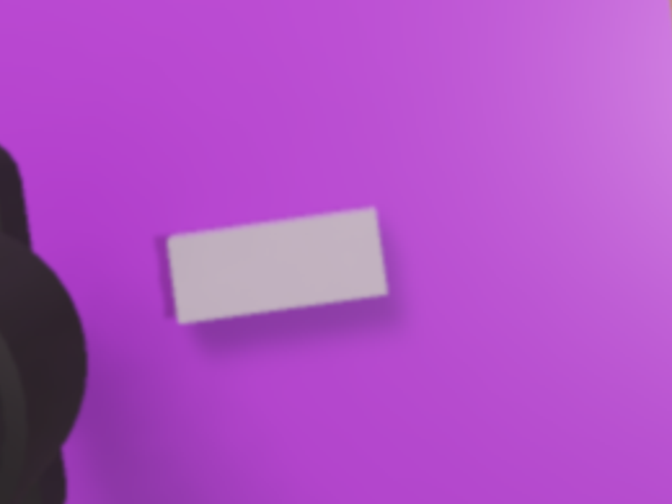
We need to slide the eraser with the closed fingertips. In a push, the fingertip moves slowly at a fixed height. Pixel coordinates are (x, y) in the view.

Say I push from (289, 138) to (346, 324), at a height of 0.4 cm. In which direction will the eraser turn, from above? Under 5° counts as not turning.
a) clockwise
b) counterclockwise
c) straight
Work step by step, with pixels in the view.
In the view, it goes mostly down.
The center of mass is at (278, 264).
The push's line passes right of the center of mass.
Pushing down, right of the center of mass, turns it clockwise.
Answer: a
